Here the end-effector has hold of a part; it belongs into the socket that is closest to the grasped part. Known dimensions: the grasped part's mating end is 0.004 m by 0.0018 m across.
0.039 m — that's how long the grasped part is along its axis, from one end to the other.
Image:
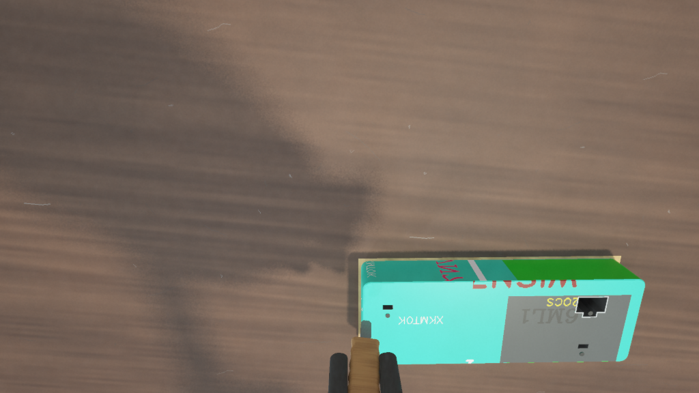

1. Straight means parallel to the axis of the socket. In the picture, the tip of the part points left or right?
right
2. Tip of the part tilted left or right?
Right
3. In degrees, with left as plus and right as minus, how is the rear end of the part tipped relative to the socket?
+4°
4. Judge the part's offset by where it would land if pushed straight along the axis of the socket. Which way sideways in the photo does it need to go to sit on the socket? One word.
right
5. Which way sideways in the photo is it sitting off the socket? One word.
left
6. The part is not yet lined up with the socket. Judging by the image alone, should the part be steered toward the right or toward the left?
Toward the right
